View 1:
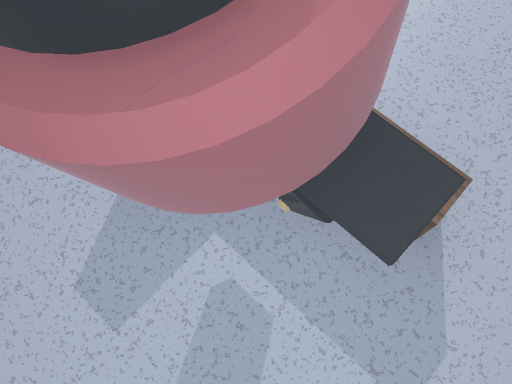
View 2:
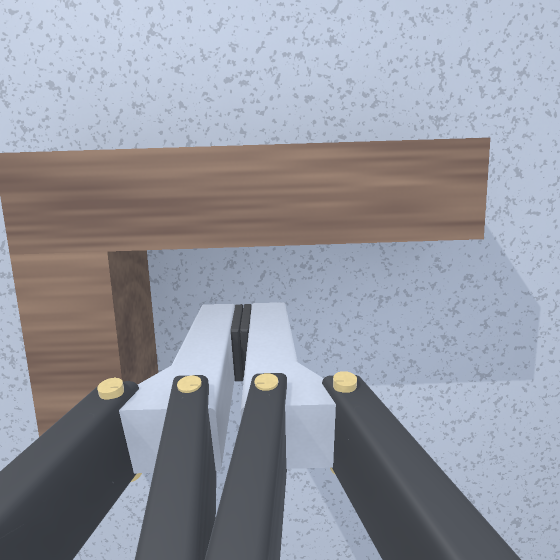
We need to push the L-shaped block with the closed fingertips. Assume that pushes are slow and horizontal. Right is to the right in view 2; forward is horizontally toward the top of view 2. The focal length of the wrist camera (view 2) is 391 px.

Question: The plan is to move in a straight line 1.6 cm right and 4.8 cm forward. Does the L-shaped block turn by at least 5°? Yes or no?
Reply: Yes

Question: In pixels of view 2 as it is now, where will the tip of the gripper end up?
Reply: (301, 157)

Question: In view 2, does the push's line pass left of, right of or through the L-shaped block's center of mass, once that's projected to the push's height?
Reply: Right of it

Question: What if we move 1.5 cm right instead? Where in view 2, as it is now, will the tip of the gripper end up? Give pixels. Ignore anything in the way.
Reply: (296, 328)

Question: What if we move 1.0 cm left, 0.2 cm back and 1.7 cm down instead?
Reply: (220, 319)
